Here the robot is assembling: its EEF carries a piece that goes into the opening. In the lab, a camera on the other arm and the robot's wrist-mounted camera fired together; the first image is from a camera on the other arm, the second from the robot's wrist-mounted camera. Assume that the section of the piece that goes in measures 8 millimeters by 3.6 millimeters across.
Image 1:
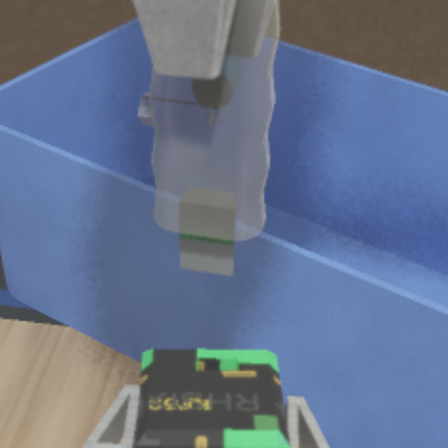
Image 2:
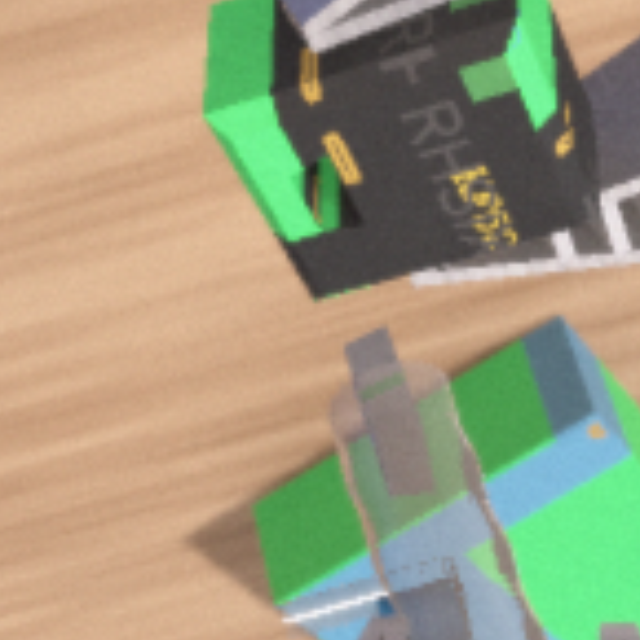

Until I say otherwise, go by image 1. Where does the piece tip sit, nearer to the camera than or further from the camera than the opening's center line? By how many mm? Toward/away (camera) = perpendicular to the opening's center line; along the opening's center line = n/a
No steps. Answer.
nearer, 3.4 mm
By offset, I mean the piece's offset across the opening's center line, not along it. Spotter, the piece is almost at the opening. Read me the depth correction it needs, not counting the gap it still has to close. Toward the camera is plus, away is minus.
-3.4 mm
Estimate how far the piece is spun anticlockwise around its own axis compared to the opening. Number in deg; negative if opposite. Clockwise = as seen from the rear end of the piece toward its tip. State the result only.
-13
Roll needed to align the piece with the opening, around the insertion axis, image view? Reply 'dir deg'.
ccw 13
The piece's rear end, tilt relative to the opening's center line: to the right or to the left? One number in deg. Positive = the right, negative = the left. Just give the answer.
0
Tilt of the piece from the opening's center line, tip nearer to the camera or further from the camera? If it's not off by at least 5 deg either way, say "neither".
further
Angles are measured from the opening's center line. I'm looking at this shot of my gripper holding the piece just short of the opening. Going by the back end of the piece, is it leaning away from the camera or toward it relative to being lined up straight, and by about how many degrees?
Toward the camera, 14°
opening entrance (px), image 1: (217, 364)
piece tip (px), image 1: (208, 265)
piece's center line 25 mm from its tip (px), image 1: (211, 106)
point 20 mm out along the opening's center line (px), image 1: (222, 248)
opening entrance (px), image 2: (326, 197)
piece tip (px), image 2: (371, 365)
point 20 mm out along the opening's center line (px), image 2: (323, 371)
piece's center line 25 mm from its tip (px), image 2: (451, 589)
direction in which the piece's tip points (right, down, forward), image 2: [-0.27, -0.78, 0.56]
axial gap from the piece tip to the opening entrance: 18.7 mm
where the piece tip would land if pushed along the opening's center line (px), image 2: (371, 204)
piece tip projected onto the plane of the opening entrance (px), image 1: (205, 374)
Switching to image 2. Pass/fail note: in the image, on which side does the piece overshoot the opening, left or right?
Right
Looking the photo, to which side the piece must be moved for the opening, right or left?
Left
